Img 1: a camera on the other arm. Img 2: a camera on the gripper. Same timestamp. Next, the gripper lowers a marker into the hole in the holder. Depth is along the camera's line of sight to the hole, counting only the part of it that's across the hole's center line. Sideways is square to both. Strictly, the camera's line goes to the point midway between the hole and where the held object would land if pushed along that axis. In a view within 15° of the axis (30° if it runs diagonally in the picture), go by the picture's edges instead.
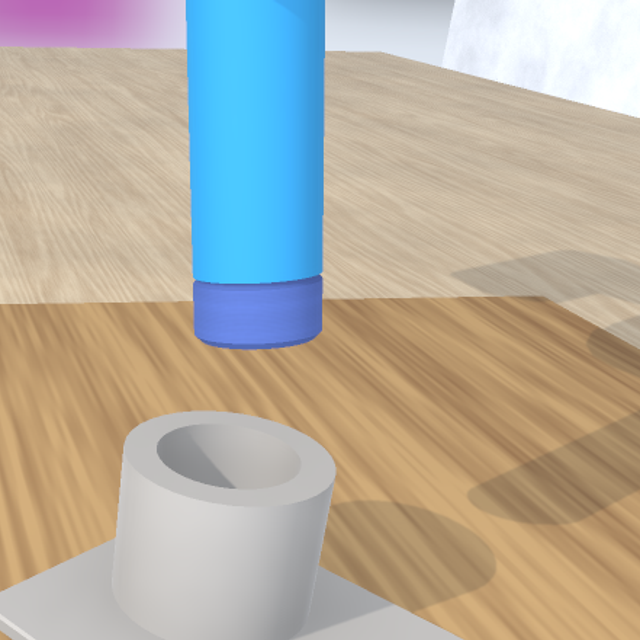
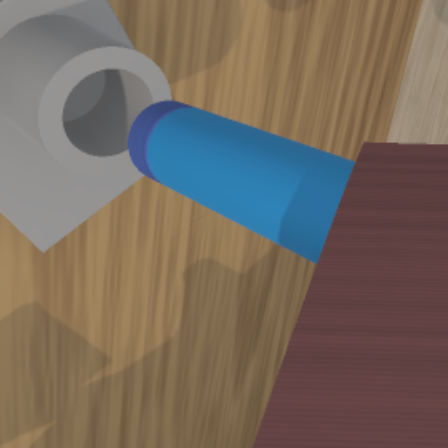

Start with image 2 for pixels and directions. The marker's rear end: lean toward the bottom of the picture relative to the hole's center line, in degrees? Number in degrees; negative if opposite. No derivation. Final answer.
-6
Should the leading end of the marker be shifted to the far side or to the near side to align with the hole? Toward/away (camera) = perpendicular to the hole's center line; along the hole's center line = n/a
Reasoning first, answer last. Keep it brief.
Image 2: leading end at (166,140), hole at (110,113)
Image 1: leading end at (257,337), hole at (228,454)
Let g be the gap along the axis, d the offset away from image 2's camera, and s the offset downward in image 2
s ≈ -2.0 mm
In image 2 it looks 12.1 mm out along the axis: 0.58 g + 0.81 d + 0.01 s = 12.1
In image 1 it looks 17.6 mm out along the axis: 0.9 g - 0.11 d - 0.43 s = 17.6
Solving: g = 18.8 mm, d = 1.5 mm
So: near side
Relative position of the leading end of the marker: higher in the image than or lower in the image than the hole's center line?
higher
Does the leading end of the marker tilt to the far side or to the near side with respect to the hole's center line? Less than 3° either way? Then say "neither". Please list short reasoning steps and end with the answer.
If it were straight, the marker would be seen about 40° from end-on
It's seen about 31° from end-on
Its rear end leans 40 - 31 = 9° to the near side, so its leading end points to the far side
So: far side
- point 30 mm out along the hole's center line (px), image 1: (254,265)
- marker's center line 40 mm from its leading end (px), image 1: (254,48)
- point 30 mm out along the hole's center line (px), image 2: (186,164)
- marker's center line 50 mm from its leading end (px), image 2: (313,202)
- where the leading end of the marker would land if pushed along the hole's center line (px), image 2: (120,110)
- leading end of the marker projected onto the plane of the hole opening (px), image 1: (240,451)
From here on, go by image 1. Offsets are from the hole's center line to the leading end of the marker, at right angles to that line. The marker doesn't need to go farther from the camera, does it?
No, it doesn't.
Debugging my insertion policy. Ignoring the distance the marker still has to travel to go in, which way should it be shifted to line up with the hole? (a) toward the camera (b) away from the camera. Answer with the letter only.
a
